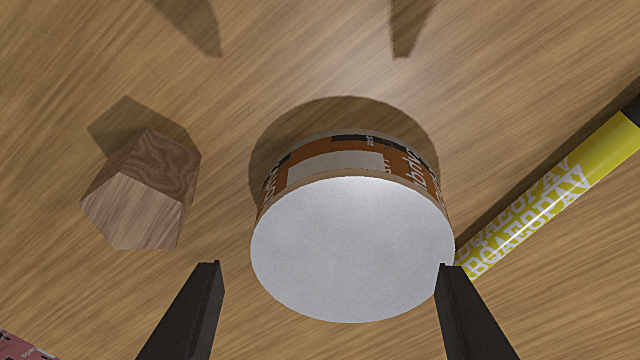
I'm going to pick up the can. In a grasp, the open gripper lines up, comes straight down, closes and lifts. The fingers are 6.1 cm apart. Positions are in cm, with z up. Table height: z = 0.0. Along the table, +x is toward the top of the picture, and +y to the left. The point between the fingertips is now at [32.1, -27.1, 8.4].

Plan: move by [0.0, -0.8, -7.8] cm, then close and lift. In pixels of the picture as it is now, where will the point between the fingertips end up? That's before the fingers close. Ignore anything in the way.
[349, 137]

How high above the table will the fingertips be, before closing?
0.6 cm

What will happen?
It slips out as the fingers close.

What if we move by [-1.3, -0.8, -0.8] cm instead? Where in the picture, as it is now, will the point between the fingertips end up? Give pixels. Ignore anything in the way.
[352, 285]

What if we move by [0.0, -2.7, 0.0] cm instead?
[422, 278]
